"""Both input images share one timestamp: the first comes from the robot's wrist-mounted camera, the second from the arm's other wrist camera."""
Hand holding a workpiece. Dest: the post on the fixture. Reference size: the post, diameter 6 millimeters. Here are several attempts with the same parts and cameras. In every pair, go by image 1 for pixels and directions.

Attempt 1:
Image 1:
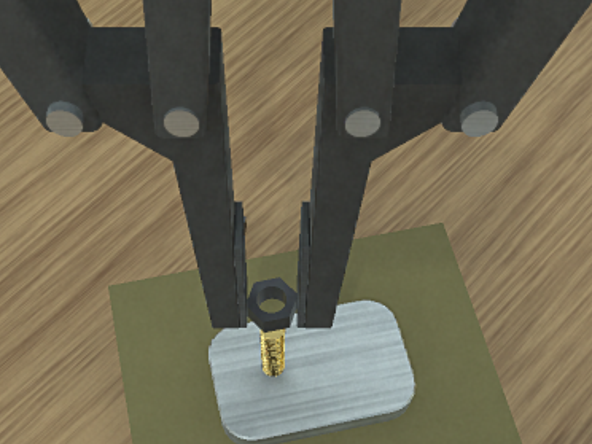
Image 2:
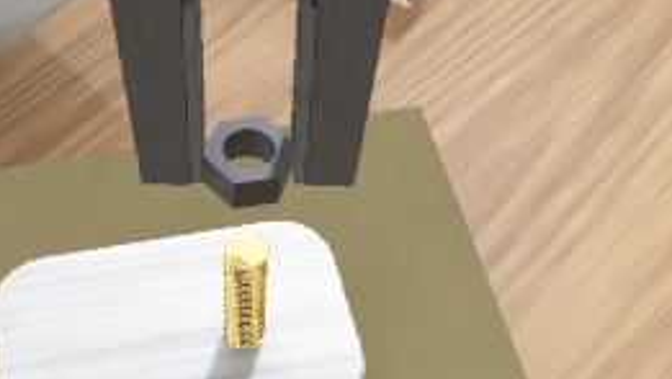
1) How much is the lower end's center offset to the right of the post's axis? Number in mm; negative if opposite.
0
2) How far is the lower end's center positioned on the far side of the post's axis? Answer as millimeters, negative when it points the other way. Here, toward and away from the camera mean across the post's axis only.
-2
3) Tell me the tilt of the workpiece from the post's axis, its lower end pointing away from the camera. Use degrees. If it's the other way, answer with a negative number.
1
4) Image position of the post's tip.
(272, 328)

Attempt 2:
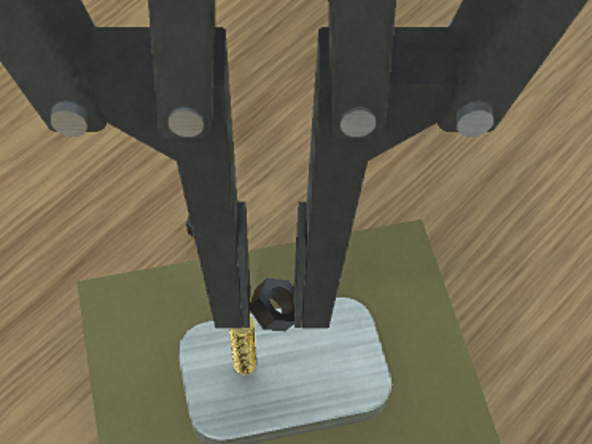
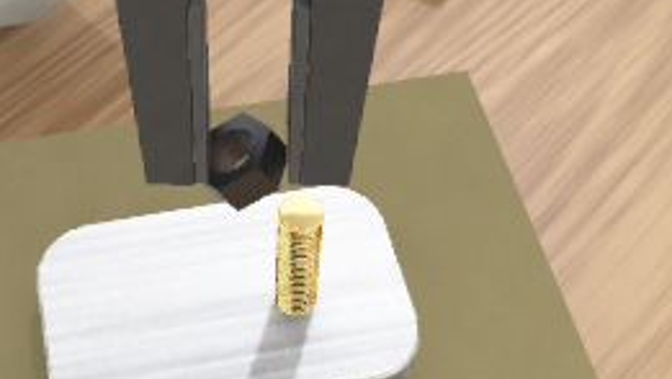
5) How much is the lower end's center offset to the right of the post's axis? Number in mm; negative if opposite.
6
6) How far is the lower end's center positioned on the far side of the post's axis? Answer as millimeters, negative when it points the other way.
-1
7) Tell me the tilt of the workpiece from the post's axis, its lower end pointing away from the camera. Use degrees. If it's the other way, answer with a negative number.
2
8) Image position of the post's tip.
(241, 323)

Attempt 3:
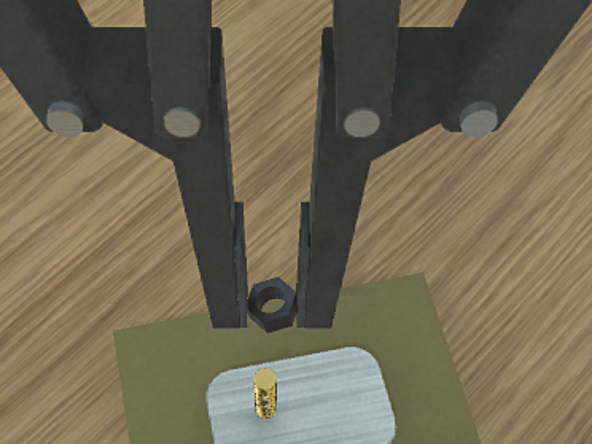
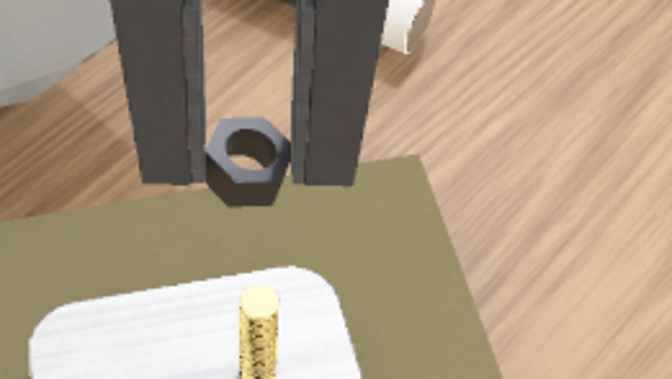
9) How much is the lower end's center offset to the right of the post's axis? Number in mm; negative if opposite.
2
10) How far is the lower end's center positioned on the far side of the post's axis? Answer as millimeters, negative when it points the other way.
1
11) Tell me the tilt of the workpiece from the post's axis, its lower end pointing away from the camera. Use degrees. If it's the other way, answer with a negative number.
1
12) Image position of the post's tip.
(265, 377)

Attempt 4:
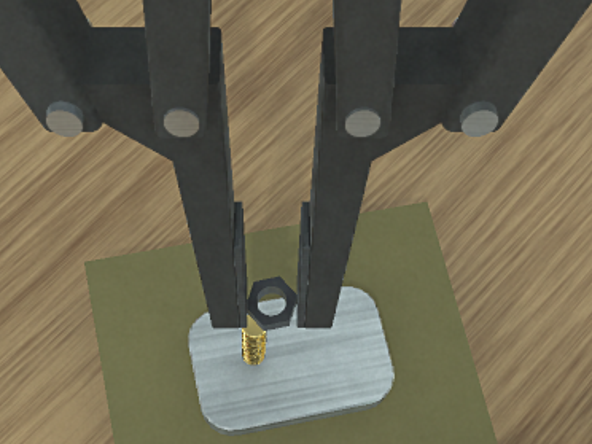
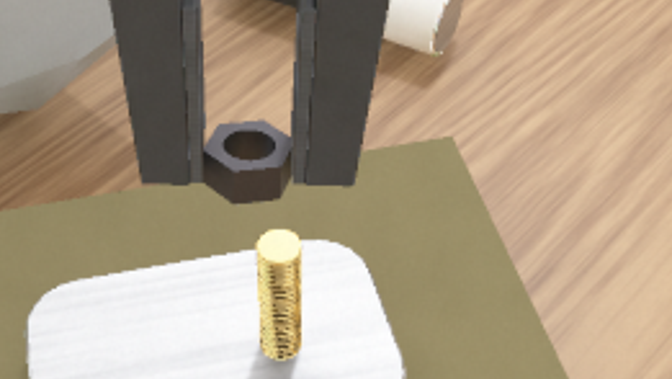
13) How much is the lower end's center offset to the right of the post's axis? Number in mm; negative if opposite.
4
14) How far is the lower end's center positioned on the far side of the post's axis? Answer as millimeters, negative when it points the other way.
0
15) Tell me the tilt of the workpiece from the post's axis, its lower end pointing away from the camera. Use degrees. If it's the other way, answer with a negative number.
8
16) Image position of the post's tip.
(254, 324)

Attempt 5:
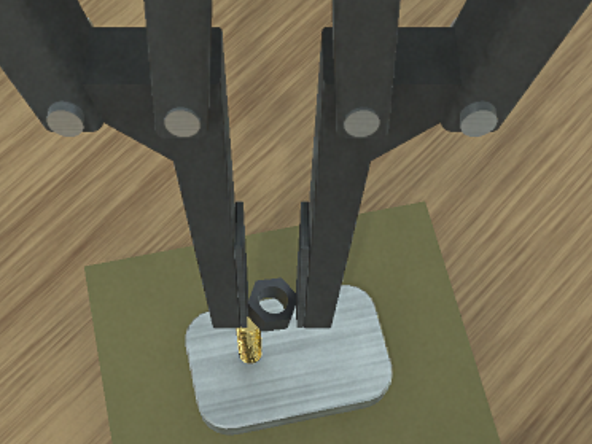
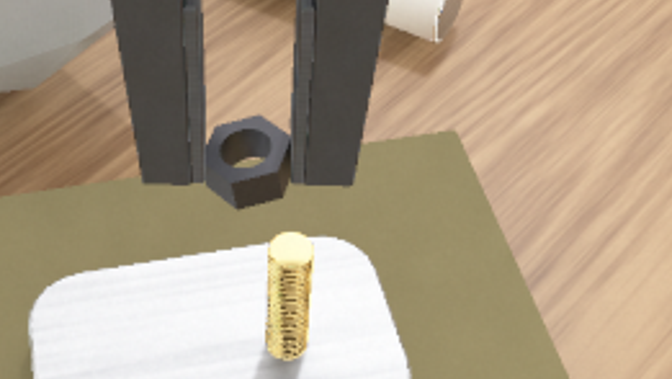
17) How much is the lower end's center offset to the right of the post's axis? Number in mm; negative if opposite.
5
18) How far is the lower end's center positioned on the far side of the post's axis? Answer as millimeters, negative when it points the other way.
-3
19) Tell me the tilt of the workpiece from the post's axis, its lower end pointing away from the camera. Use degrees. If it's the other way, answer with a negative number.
-1
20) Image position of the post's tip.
(247, 320)

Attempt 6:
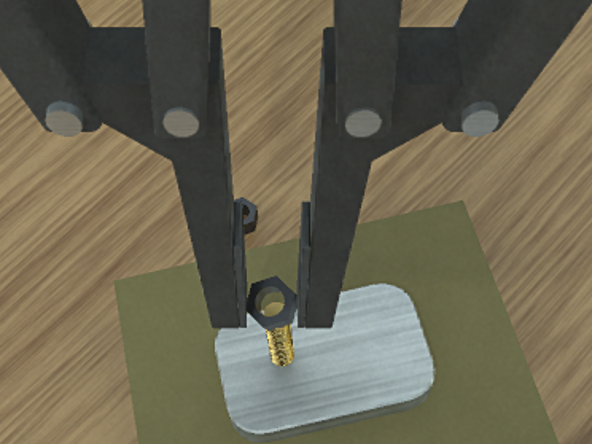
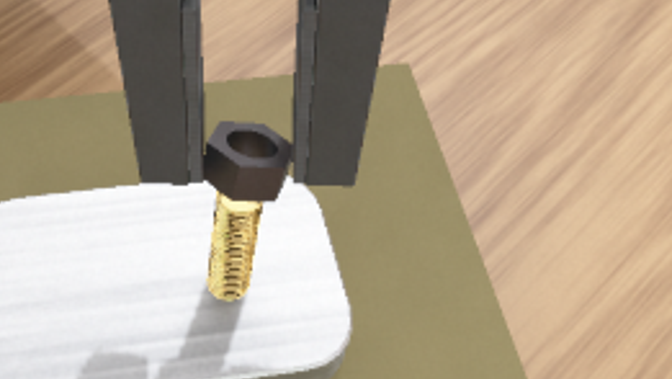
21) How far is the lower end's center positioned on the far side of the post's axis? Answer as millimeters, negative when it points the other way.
0
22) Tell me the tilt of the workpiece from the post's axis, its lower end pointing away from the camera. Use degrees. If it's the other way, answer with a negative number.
19
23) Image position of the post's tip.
(276, 313)
